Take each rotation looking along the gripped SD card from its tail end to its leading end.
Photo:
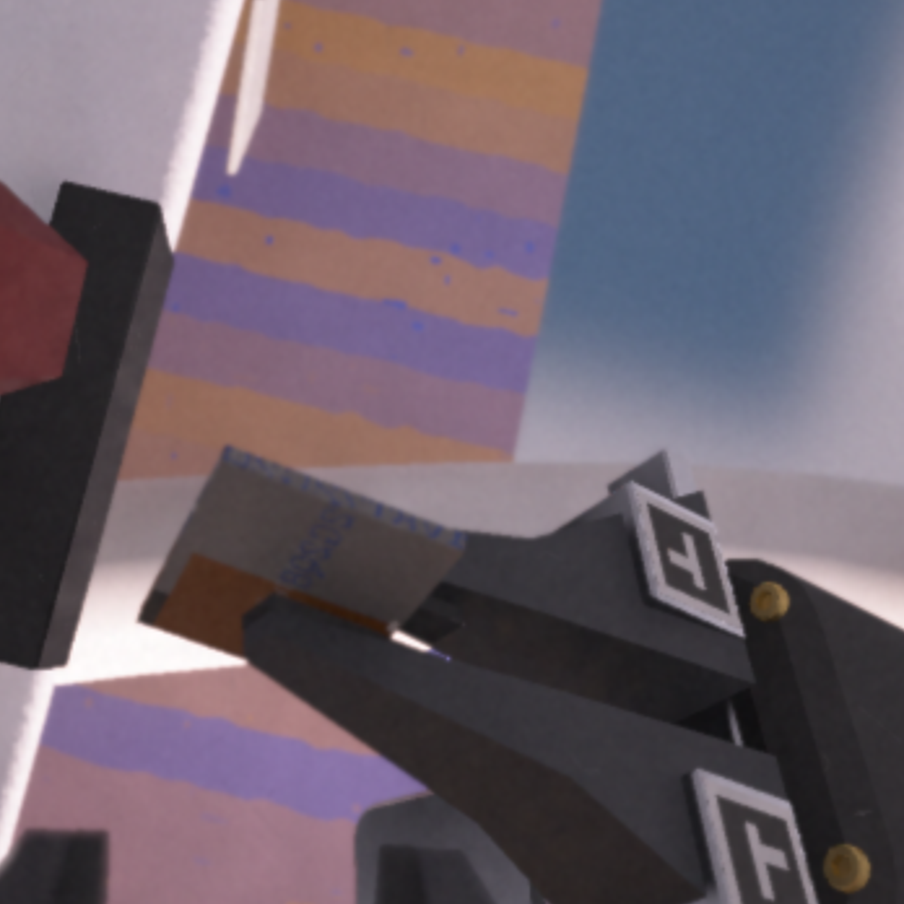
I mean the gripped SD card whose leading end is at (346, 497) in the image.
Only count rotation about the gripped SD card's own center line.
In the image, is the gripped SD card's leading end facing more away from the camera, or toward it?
toward

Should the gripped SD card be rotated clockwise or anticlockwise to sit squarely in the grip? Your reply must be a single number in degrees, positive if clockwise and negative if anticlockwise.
12
